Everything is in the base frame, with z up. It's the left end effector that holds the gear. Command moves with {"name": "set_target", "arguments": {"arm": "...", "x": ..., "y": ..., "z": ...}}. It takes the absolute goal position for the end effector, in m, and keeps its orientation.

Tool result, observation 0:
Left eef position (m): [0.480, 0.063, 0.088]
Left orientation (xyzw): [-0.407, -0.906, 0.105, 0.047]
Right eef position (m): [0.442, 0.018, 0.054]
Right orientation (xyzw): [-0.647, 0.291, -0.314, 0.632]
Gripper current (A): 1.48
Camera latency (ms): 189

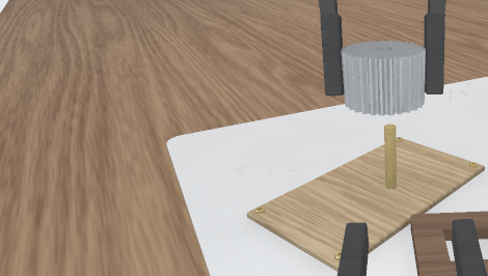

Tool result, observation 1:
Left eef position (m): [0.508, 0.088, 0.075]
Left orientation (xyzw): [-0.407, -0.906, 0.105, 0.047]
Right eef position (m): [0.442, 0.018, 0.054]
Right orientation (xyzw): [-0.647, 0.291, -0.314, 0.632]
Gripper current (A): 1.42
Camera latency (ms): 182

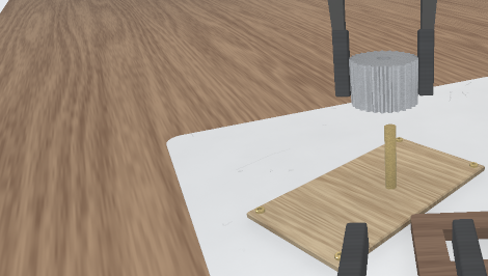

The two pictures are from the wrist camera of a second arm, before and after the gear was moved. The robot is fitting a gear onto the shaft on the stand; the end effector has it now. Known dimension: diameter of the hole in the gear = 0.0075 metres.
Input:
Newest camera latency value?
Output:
182 ms

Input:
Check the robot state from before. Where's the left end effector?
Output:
[0.508, 0.088, 0.075]

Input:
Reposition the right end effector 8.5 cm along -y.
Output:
{"name": "set_target", "arguments": {"arm": "right", "x": 0.442, "y": -0.067, "z": 0.054}}
